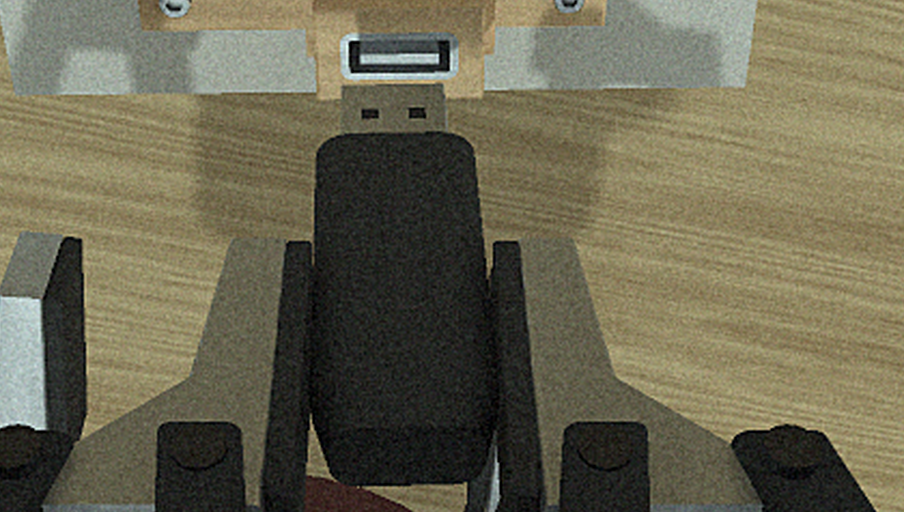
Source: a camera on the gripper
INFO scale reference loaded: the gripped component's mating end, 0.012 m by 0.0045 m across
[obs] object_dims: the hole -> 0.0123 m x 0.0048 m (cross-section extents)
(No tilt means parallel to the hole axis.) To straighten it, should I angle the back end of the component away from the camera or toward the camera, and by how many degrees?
Toward the camera, 2.5 degrees
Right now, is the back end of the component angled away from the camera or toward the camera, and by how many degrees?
Away from the camera, 2.5 degrees
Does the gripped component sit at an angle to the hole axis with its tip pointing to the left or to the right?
Left
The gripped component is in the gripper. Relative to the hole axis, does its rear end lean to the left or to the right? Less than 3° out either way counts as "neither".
neither
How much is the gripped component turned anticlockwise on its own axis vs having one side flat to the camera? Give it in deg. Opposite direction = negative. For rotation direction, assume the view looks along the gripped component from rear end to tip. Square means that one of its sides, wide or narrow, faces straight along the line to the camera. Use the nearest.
-1.7
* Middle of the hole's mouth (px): [399, 56]
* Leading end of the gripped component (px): [392, 98]
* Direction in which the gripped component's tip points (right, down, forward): [-0.03, -0.60, 0.80]
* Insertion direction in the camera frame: [0.00, -0.57, 0.82]
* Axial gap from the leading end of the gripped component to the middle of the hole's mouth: 9 mm
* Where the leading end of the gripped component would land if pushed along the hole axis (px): [392, 55]
